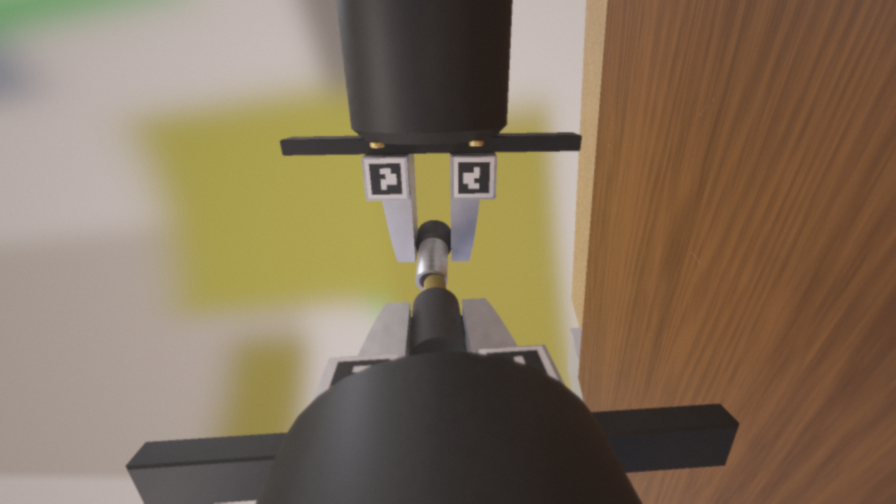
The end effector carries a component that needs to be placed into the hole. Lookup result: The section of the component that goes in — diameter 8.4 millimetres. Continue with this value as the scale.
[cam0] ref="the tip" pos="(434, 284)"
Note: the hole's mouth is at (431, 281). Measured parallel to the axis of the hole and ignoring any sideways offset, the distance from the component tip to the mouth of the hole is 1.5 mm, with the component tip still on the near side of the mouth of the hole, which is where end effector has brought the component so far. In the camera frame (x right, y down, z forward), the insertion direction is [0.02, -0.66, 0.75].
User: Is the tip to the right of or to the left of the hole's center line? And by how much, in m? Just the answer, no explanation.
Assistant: Right, 0.0015 m
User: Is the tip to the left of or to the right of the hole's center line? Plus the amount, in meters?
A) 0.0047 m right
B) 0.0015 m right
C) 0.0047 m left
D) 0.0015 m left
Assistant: B
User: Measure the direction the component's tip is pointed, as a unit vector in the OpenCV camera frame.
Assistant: [-0.05, -0.36, 0.93]
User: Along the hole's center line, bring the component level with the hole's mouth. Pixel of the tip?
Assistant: (435, 281)
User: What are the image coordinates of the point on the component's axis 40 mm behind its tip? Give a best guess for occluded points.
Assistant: (437, 347)
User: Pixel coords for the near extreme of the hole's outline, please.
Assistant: (431, 273)
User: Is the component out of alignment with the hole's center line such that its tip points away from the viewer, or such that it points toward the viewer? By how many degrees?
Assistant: Away, 20°
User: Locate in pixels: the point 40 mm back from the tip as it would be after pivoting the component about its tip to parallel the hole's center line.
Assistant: (429, 379)
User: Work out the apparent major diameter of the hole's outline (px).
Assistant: 22 px
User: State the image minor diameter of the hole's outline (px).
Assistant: 16 px
